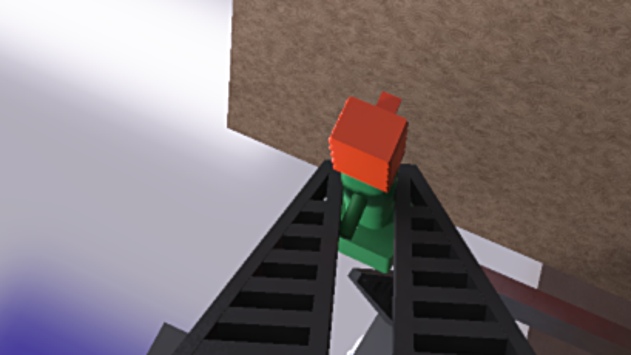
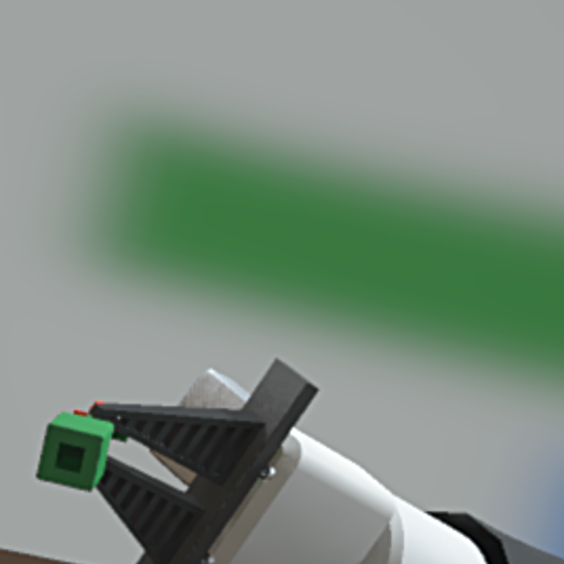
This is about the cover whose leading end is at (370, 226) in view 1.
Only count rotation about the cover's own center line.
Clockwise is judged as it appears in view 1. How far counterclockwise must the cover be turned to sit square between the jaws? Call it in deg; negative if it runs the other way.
21
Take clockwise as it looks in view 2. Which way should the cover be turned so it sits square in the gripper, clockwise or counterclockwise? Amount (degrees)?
Clockwise, 21 deg
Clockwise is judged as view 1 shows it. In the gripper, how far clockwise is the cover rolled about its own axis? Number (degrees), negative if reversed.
21
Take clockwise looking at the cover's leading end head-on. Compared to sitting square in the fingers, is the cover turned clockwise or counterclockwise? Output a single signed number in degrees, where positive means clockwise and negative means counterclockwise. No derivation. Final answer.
-21
